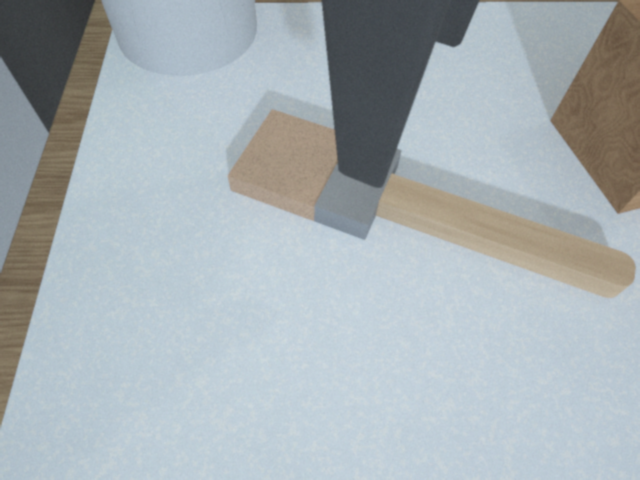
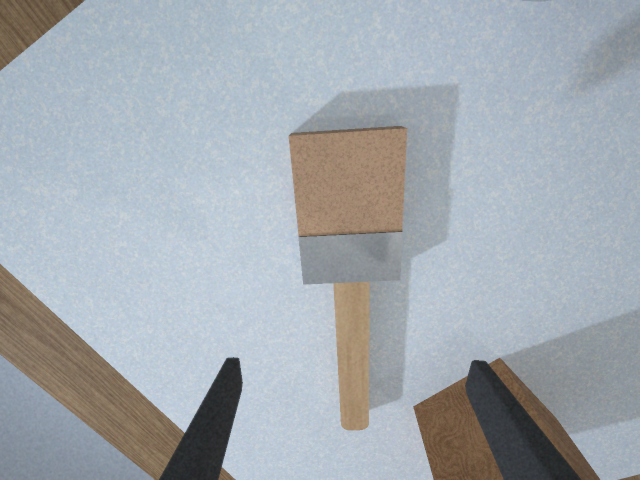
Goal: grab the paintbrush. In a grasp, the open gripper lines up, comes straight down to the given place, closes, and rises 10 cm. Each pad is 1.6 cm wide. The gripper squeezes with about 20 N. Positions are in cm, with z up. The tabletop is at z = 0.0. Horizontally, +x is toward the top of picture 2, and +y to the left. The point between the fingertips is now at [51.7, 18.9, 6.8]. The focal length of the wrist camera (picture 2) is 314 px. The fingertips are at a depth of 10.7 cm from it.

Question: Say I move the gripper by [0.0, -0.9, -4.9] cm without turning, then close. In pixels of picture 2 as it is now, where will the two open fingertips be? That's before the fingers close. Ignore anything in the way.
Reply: [283, 290] and [444, 291]

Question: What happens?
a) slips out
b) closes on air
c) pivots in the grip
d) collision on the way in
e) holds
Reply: b

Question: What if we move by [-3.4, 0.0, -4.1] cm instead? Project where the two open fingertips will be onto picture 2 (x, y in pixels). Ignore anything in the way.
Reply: [268, 355] and [421, 357]

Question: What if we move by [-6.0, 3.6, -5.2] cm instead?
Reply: [212, 375] and [346, 377]
